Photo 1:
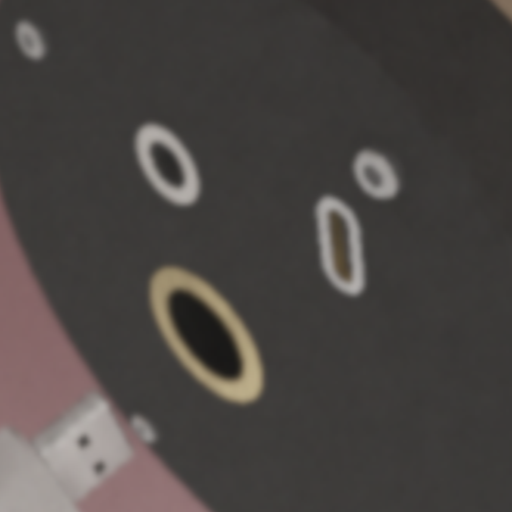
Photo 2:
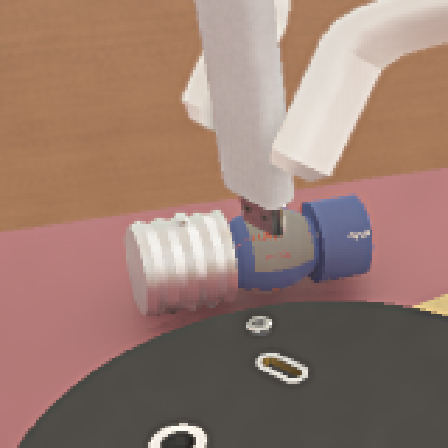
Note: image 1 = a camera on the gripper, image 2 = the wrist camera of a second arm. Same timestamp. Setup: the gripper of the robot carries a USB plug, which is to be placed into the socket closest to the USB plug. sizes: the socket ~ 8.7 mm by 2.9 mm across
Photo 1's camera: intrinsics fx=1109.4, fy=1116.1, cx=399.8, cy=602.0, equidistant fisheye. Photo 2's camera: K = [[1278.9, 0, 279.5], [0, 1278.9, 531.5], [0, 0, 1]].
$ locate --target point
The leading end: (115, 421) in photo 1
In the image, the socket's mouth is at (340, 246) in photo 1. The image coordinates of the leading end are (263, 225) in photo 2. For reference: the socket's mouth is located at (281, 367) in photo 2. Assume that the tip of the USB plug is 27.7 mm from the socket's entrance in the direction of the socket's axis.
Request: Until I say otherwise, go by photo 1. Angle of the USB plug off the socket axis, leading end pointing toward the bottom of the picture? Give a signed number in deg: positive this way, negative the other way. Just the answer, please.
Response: 0
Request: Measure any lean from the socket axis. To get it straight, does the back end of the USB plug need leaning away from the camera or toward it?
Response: Toward the camera
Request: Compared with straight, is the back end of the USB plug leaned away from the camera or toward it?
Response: Away from the camera
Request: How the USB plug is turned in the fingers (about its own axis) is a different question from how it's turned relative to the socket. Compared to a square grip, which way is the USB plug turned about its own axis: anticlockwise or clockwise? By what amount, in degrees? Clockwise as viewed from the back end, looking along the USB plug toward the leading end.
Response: Anticlockwise, 2°
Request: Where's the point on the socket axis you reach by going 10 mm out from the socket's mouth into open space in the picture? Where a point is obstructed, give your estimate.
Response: (265, 303)
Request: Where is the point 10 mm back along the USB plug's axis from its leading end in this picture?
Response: (20, 499)
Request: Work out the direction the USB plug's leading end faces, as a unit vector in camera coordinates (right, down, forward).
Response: [0.72, -0.65, 0.24]
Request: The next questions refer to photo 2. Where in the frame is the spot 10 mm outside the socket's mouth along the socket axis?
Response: (275, 319)
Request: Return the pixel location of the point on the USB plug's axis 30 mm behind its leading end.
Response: (241, 57)
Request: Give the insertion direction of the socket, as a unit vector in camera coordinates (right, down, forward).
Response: [0.11, 0.72, 0.69]
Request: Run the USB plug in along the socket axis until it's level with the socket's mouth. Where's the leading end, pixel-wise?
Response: (282, 367)
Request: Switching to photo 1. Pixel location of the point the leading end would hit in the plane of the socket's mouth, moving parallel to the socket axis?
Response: (341, 246)
